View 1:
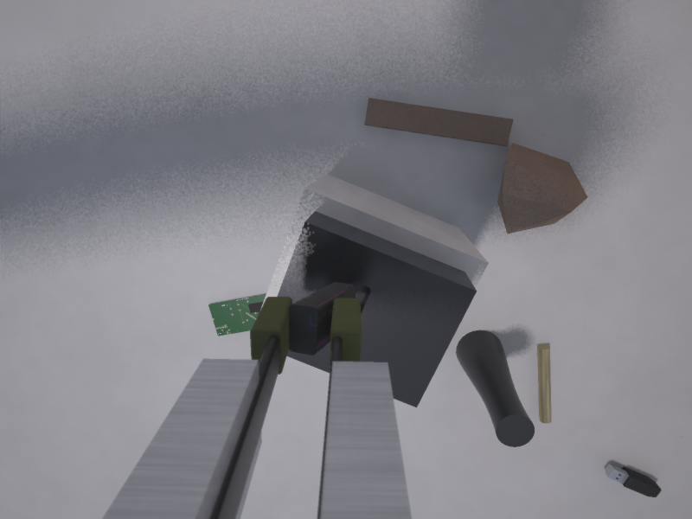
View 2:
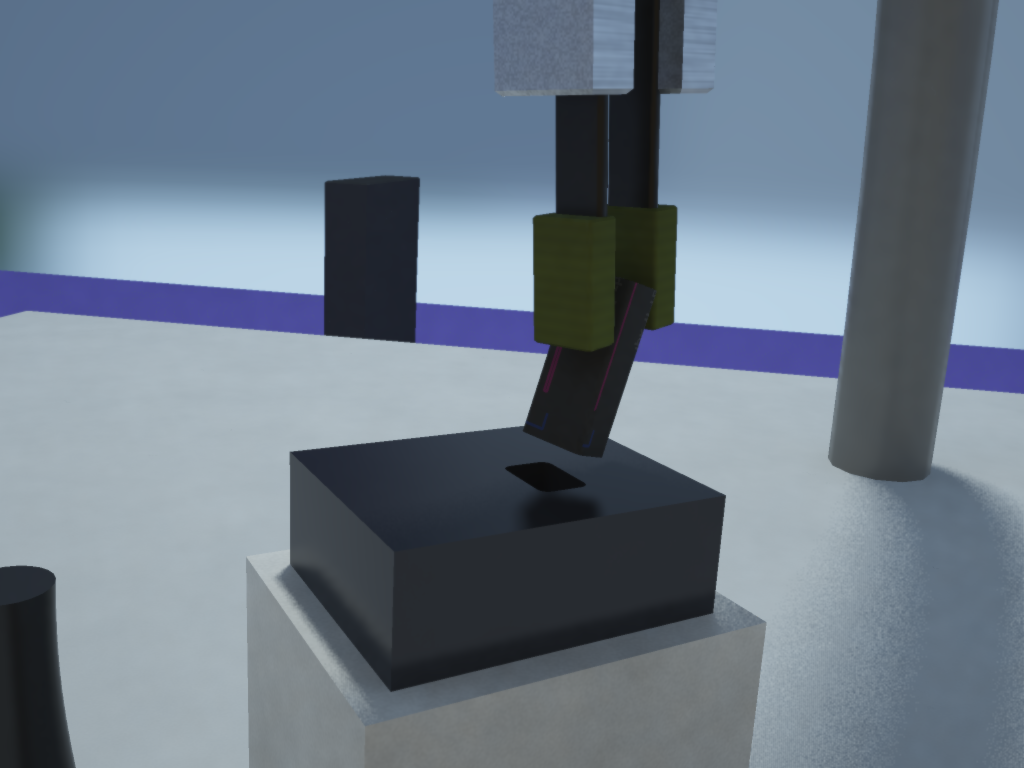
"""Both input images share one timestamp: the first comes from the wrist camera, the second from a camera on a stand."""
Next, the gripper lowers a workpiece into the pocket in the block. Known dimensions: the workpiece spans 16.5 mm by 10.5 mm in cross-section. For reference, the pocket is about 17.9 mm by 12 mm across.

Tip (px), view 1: (343, 302)
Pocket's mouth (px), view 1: (351, 301)
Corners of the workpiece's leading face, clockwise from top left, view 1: (331, 281), (356, 284), (354, 323), (330, 320)
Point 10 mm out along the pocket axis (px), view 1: (349, 310)
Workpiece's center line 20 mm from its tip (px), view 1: (323, 315)
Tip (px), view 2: (562, 444)
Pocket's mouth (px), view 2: (544, 476)
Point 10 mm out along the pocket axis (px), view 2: (547, 432)
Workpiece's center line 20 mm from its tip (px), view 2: (590, 357)
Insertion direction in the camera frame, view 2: [-0.05, 0.97, 0.24]
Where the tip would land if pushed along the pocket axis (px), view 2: (560, 475)
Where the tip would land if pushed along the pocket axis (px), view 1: (344, 296)
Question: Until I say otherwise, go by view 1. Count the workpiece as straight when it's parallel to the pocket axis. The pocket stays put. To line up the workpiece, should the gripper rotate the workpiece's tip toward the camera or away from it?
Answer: Rotate the tip 3.1° toward the camera.
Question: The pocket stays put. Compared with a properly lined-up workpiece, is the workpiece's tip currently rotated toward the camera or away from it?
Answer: The tip is rotated 3.1° away from the camera.
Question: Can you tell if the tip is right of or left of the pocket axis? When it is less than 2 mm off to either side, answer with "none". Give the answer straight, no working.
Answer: Left
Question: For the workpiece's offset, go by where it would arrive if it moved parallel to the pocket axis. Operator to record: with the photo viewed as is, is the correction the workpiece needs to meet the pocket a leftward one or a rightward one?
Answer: Rightward
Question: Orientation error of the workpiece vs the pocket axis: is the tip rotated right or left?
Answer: Right
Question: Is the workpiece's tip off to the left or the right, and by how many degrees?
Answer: The right, 16.5°
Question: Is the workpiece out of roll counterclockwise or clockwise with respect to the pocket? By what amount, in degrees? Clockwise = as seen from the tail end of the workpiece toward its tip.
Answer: 20.5° counterclockwise
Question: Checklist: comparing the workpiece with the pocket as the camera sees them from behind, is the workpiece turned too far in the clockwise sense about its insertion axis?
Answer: No
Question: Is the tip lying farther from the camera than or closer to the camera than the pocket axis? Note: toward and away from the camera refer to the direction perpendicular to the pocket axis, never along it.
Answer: Closer
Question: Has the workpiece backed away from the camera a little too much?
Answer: No
